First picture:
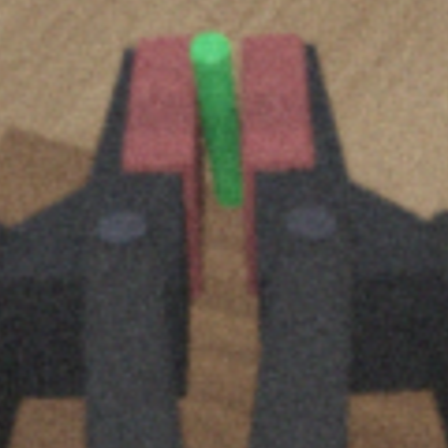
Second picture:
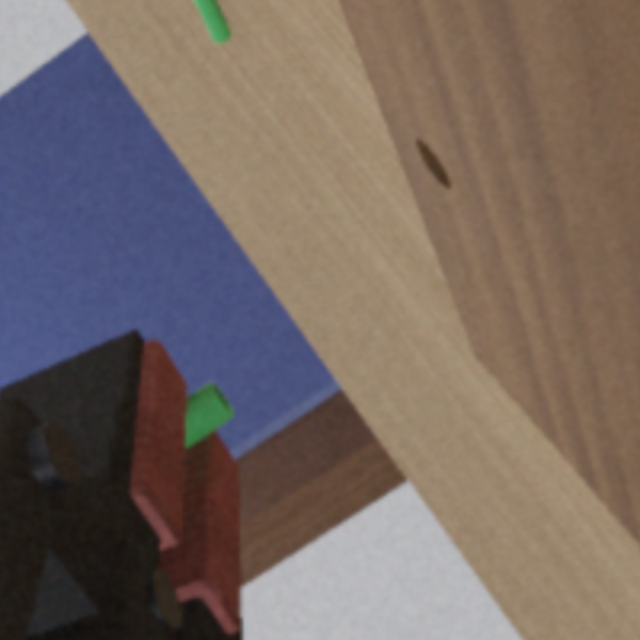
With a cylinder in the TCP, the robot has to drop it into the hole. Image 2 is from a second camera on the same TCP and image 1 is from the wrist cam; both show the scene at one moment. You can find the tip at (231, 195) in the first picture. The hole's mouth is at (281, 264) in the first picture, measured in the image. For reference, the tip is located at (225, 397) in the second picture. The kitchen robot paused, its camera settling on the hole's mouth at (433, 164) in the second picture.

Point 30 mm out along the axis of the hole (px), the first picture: (268, 144)
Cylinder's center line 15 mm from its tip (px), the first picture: (220, 122)
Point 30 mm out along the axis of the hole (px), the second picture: (183, 334)
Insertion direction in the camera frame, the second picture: [0.82, -0.56, -0.13]
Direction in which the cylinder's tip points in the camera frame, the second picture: [0.82, -0.55, -0.13]
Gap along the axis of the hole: 30 mm
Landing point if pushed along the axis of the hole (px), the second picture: (485, 223)
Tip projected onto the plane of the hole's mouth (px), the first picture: (250, 310)

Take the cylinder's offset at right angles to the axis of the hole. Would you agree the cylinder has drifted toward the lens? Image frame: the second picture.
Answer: Yes
